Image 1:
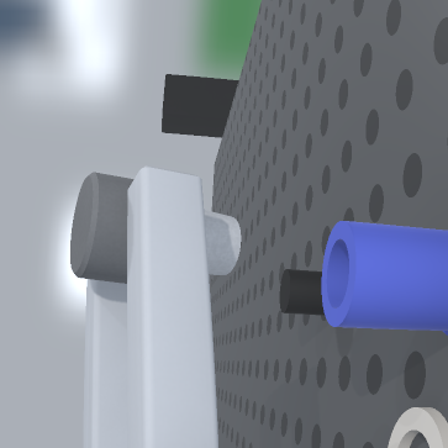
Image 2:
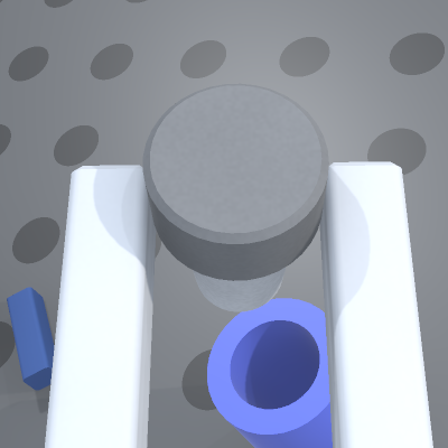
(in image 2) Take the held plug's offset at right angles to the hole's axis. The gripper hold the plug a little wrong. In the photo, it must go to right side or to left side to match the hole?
Left side

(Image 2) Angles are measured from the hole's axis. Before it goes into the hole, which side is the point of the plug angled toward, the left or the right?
It's angled toward the left.

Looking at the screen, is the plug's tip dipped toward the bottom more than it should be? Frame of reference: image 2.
No

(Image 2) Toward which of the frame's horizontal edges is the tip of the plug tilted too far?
Toward the top edge

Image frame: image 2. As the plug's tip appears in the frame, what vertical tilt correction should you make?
Tip tilted down

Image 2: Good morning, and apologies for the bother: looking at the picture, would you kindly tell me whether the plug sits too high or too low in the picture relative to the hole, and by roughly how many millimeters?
Too high, by 4 mm

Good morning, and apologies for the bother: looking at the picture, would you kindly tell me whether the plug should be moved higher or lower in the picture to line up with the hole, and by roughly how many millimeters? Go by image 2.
Lower, by 4 mm

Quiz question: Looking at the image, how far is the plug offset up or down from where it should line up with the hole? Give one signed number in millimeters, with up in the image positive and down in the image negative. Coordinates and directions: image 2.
+4 mm
